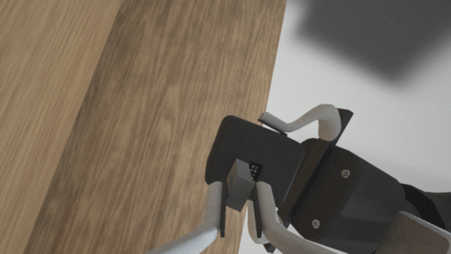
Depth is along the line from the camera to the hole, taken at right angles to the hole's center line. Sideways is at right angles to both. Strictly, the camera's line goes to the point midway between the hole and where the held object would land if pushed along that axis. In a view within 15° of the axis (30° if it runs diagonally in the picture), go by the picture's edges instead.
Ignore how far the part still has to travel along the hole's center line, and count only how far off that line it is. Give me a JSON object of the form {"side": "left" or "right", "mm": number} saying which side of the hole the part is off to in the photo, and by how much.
{"side": "left", "mm": 7}
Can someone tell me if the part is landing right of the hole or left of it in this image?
It's landing left of it.
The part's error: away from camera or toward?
Toward the camera.
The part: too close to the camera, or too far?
Too close
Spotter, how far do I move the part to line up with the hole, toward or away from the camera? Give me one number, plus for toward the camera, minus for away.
-6 mm
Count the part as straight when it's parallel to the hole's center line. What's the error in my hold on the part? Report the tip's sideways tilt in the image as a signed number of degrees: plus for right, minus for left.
5°
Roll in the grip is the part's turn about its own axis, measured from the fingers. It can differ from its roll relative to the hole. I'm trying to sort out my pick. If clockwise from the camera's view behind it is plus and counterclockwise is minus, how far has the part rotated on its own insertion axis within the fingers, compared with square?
25°
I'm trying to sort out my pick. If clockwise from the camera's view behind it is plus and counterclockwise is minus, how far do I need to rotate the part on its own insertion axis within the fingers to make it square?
-25°
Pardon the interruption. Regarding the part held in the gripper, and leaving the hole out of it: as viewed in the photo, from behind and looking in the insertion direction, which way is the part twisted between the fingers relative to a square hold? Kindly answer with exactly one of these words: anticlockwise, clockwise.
clockwise
